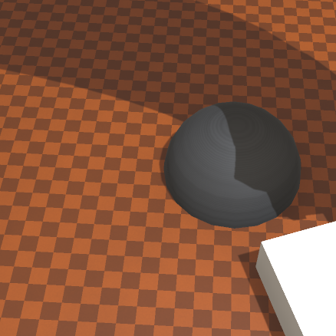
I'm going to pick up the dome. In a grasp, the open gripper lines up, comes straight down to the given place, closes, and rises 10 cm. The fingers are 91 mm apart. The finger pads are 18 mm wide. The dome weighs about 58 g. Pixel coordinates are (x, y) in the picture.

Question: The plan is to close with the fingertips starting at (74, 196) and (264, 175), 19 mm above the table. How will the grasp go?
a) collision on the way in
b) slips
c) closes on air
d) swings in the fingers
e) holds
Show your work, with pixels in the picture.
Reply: Way in: a finger hits the dome at (264, 145).
Answer: a
